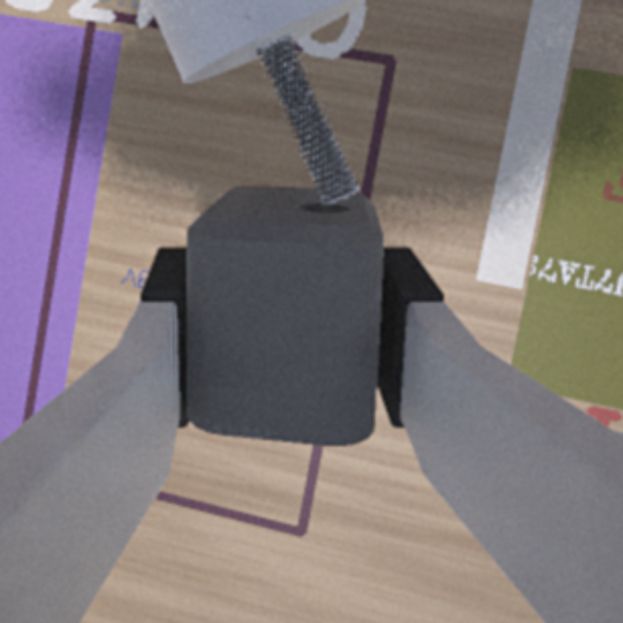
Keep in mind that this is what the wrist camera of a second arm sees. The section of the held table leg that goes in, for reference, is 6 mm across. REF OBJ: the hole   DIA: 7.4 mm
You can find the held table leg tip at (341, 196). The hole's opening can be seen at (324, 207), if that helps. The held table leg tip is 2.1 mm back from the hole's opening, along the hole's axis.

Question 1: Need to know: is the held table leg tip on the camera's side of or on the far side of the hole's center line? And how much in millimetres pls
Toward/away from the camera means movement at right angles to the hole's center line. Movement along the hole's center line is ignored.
camera's side, 2 mm

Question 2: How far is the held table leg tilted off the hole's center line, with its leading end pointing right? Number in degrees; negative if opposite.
25.3

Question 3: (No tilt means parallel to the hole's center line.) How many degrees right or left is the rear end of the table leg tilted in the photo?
25.3° left.

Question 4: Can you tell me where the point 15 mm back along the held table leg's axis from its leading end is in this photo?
(298, 99)

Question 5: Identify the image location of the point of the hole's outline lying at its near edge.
(323, 212)

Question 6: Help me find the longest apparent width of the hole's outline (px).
51 px

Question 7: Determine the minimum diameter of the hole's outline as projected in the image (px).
9 px

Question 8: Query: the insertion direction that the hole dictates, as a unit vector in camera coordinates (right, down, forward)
[-0.02, 0.99, 0.13]

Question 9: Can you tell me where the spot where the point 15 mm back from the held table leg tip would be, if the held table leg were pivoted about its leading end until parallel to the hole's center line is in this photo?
(345, 89)

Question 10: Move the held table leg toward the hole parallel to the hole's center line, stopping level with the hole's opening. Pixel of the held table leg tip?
(340, 210)
